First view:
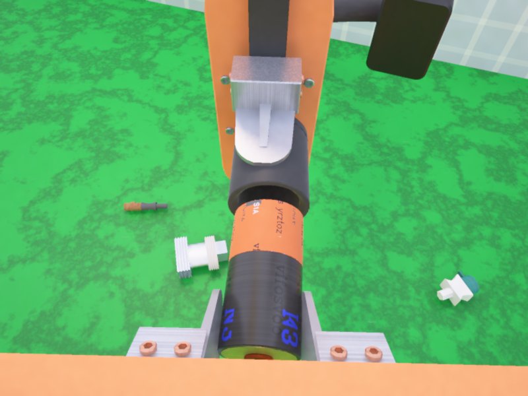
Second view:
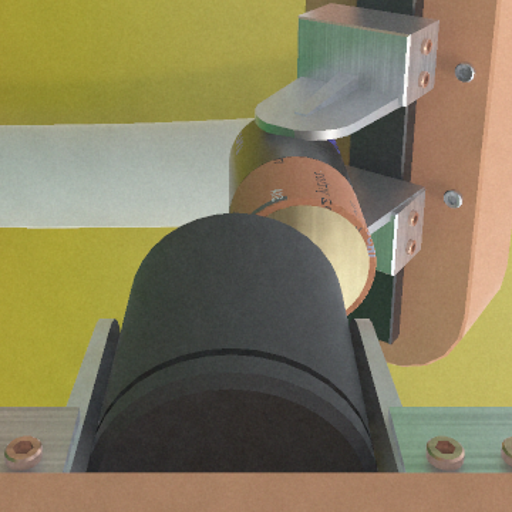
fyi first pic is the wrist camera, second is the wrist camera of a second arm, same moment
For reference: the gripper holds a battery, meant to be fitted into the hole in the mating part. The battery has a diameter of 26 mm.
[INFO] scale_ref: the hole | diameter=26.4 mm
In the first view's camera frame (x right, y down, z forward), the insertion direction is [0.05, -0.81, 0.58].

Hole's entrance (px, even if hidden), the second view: (236, 308)
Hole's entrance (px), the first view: (268, 206)
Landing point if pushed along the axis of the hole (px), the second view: (307, 307)
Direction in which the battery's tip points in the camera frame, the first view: [0.07, -0.82, 0.56]
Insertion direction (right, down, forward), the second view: [-0.01, 0.30, -0.95]
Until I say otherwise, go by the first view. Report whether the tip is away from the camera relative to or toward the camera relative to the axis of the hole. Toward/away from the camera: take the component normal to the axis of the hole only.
Toward
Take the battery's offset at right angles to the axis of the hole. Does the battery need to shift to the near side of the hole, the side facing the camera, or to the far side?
far
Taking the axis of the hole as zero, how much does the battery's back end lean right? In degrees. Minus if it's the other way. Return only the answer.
-2
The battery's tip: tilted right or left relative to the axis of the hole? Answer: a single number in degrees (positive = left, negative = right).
-2
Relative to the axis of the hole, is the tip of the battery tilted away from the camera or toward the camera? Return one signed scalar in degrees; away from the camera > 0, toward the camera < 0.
-1
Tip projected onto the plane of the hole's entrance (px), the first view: (270, 190)
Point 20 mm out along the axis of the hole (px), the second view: (237, 248)
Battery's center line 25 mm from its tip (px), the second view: (292, 207)
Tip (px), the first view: (269, 217)
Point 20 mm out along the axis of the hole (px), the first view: (266, 249)
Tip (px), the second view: (302, 266)
